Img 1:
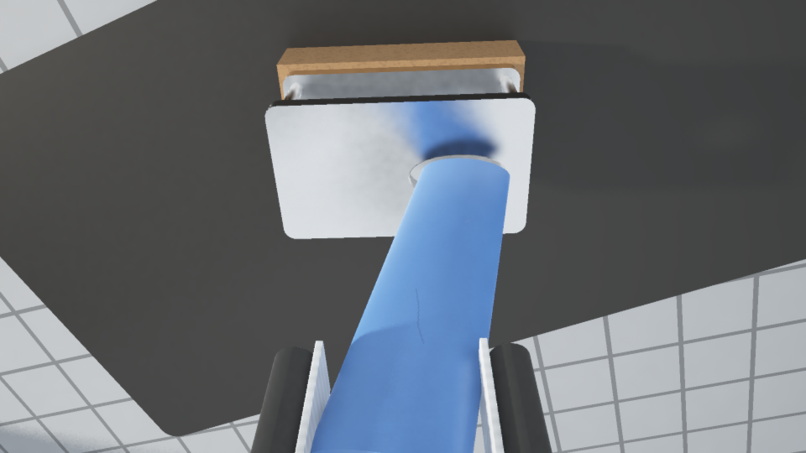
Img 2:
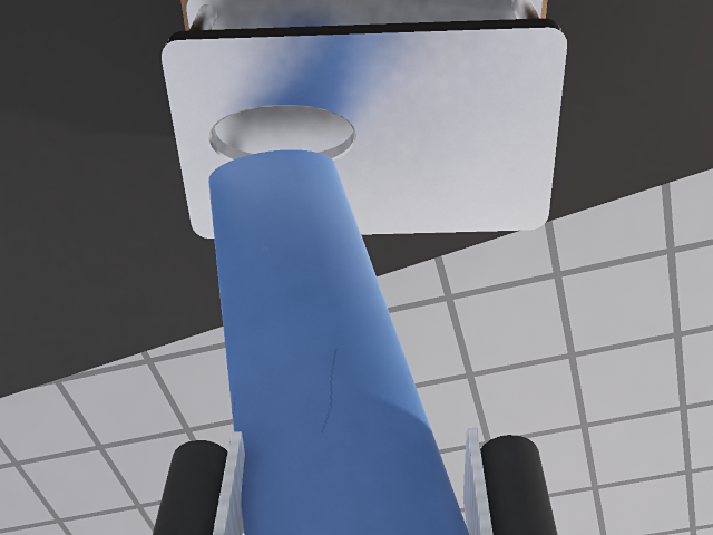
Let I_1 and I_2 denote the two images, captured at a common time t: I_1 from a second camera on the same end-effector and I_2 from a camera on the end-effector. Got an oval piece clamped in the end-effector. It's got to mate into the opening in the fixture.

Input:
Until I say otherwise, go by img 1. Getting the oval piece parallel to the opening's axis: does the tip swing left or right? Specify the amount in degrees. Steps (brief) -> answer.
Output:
Tip at [465, 173]
50 mm back along its center line: [443, 254]
If it were straight, that would be at [479, 255]
The difference has a component of 35.3 px left
At about 3.59 px/mm, that's 35.3 / 3.59 = 9.8 mm
Its tail end leans asin(9.8 / 50) = 11° that way, so its tip points right
=> 11° left

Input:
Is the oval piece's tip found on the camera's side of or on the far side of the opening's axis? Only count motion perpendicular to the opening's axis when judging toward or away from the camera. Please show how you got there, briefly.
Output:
Img 1: tip at [465, 173], opening at [457, 176]
Img 2: tip at [272, 172], opening at [282, 137]
Let g be the gap along the axis, d the offset away from img 1's camera, and s the offset to the right in img 1
s ≈ 2.9 mm
In img 1 it looks -0.5 mm out along the axis: 0.46 g + 0.89 d - 0.01 s = -0.5
In img 2 it looks 8.6 mm out along the axis: 0.46 g - 0.82 d + 0.34 s = 8.6
Solving: g = 8.1 mm, d = -4.7 mm
=> camera's side

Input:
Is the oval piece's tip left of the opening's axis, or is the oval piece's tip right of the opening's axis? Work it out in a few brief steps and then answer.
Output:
Tip at [465, 173], opening at [457, 176]
Gap along the axis ≈ 8.0 mm
Pushed straight in, it lands at [464, 163]
Its miss has a component of 8.2 px right
Scale that way ≈ 2.77 px/mm
Offset = 8.2 / 2.77 = 3.0 mm
=> right

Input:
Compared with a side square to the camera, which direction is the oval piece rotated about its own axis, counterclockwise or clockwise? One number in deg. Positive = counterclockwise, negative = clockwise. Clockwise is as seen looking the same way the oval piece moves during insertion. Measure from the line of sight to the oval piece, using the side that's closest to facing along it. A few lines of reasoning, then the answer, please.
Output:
Across its tip, its midline runs from [425, 170] to [507, 176]
Square to the camera, that would run from [426, 163] to [505, 184]
So it's rolled about 12° counterclockwise
=> 12
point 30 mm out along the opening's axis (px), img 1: [464, 218]
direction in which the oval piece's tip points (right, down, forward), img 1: [0.21, -0.53, 0.82]
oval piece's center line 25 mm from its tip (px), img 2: [285, 227]
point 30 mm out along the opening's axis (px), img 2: [271, 201]
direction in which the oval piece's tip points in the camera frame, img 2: [-0.19, -0.56, 0.80]
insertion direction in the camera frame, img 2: [0.01, -0.58, 0.81]
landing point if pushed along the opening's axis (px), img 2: [275, 156]
